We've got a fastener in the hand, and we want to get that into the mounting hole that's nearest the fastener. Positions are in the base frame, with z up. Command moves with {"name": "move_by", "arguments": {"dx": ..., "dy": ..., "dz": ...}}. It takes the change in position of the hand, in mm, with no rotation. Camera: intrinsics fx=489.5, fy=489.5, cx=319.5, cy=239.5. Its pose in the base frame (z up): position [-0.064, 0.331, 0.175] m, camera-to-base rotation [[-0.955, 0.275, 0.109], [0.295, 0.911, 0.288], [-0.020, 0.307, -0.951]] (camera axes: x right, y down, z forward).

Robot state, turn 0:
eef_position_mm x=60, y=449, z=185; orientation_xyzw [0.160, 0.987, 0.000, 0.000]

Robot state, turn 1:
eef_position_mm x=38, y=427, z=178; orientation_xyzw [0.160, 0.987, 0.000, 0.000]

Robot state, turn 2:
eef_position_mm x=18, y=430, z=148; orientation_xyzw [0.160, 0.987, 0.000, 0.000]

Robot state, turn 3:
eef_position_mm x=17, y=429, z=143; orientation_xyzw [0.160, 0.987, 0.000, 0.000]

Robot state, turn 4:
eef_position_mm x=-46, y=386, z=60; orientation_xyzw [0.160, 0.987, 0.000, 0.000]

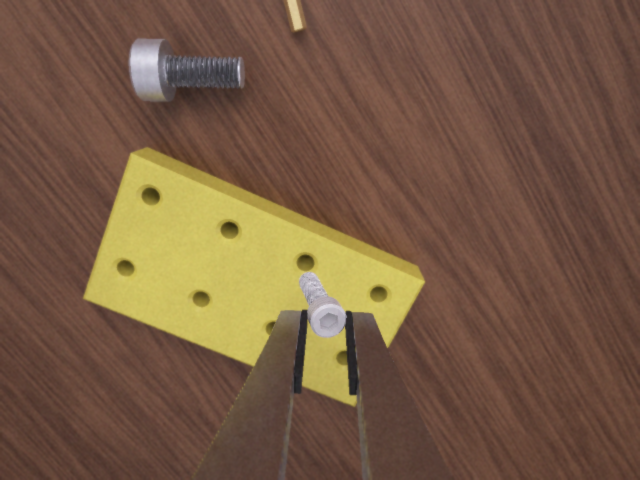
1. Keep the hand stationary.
{"name": "move_by", "arguments": {"dx": 0, "dy": 0, "dz": 0}}
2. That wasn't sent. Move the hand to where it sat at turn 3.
{"name": "move_by", "arguments": {"dx": 63, "dy": 43, "dz": 83}}
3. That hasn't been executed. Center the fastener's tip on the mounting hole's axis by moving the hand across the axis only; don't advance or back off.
{"name": "move_by", "arguments": {"dx": 3, "dy": 3, "dz": 0}}
